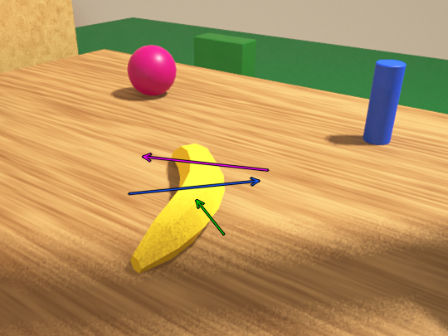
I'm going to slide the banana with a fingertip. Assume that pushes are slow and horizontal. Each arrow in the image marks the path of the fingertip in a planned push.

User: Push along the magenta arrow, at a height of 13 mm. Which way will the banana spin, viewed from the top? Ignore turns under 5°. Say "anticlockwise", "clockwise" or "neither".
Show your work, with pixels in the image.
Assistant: The push goes from (267, 170) to (143, 156).
In the image, it goes mostly left.
The center of mass is at (191, 191).
The push's line passes above the center of mass.
Pushing left, above the center of mass, turns it counterclockwise.
Answer: anticlockwise
